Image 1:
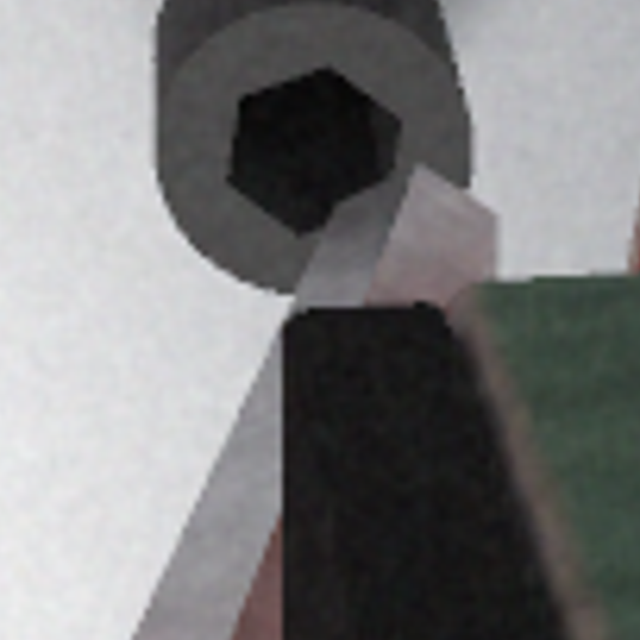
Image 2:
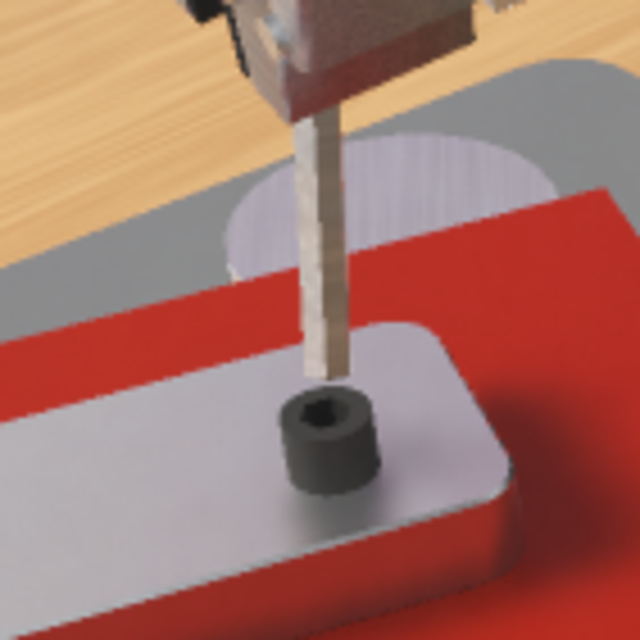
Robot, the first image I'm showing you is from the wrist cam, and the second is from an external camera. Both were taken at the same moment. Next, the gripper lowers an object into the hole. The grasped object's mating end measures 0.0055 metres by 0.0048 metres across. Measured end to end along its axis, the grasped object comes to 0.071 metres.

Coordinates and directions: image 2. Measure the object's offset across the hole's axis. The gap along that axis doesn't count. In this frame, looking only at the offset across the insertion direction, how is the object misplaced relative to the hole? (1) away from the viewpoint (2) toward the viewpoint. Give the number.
2
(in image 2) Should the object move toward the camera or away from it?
away
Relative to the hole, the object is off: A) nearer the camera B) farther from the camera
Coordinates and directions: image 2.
A
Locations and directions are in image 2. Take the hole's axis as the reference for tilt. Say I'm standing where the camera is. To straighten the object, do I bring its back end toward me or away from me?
Toward
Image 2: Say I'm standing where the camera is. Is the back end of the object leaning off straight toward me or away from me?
Away
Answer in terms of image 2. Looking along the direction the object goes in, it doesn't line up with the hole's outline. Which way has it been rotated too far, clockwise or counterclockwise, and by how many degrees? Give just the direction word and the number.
counterclockwise 10
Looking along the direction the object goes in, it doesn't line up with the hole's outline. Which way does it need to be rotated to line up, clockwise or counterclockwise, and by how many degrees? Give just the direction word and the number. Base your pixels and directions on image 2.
clockwise 10
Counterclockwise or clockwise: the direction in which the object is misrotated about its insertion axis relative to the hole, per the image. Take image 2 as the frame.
counterclockwise
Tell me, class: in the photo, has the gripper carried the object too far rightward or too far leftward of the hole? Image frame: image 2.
It has carried it too far rightward.
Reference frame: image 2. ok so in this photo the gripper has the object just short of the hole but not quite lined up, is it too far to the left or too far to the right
too far to the right
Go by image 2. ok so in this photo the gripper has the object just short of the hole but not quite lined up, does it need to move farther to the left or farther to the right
farther to the left
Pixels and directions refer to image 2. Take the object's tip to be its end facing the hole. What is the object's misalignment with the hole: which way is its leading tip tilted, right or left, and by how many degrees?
Left, 6 degrees
